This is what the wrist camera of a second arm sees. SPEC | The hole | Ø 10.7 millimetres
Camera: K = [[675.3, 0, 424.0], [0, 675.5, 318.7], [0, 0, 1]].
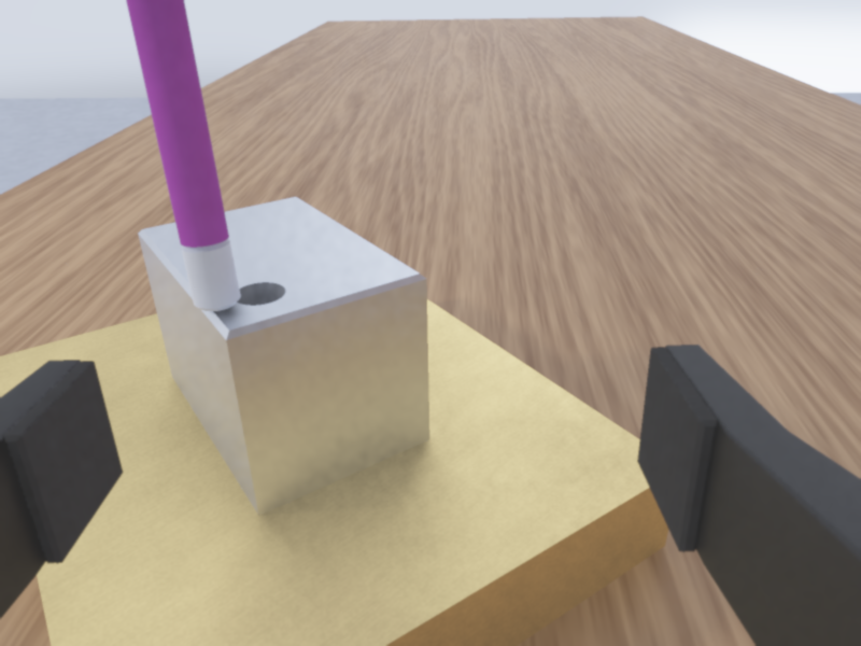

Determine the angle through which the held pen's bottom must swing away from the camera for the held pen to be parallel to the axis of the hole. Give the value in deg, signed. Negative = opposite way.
5
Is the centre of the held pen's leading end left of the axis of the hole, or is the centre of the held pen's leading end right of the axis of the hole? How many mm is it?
Left, 8 mm
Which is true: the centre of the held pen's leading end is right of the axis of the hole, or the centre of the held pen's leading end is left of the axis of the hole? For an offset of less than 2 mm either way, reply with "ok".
Left
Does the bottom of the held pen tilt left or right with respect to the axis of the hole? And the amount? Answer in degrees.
Right, 1°
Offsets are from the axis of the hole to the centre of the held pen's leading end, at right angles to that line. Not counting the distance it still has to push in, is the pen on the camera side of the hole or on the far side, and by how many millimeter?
On the camera side, 3 mm.
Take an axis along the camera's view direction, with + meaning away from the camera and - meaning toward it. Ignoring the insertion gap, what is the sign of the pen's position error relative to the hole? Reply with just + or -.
-
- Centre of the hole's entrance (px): (259,293)
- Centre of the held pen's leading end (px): (218,304)
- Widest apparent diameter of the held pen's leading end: 37 px
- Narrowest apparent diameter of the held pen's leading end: 13 px
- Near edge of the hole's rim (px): (262,304)
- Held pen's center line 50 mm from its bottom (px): (161,30)
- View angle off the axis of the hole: 64°
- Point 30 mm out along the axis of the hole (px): (237,148)
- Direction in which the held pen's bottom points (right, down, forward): [0.06, 0.91, 0.42]
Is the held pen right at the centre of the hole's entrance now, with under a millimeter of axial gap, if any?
Yes
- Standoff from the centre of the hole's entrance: 1 mm
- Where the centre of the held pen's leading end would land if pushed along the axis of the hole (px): (218,306)
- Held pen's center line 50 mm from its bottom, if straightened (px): (167,31)
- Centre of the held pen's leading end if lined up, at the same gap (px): (259,290)
